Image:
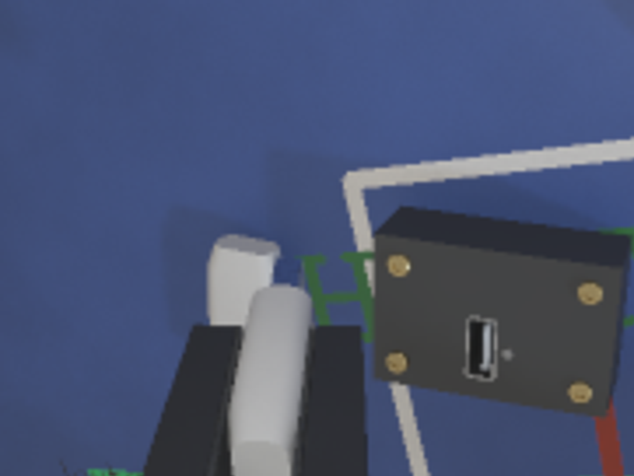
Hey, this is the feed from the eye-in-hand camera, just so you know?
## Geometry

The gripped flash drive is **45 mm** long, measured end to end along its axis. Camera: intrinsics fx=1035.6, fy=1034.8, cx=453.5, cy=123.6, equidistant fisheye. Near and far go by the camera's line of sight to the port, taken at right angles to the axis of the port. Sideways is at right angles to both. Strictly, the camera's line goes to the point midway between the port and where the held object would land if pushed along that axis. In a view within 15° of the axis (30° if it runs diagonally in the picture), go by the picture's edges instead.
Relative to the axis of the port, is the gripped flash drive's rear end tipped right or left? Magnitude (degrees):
right, 21 degrees
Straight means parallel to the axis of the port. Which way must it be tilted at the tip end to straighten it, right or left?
right
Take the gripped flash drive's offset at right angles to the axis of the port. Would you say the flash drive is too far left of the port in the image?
Yes
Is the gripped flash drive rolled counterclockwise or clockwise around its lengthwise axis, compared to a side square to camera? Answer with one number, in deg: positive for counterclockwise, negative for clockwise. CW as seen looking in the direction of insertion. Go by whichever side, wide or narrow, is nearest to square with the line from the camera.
11
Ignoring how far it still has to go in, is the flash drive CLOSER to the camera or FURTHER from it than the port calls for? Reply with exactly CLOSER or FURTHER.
CLOSER
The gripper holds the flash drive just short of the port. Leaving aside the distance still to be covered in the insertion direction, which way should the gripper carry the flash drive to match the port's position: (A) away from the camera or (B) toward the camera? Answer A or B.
A
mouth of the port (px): x=481, y=348
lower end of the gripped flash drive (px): x=291, y=286
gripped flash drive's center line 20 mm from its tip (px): x=279, y=361
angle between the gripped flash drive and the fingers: 0 degrees
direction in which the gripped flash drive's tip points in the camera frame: [-0.05, -0.43, 0.90]
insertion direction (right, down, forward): [0.27, -0.26, 0.93]
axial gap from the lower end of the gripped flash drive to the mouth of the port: 32.3 mm
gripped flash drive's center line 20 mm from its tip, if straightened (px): x=236, y=339
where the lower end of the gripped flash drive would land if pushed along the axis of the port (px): x=360, y=220
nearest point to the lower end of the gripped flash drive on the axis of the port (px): x=433, y=434
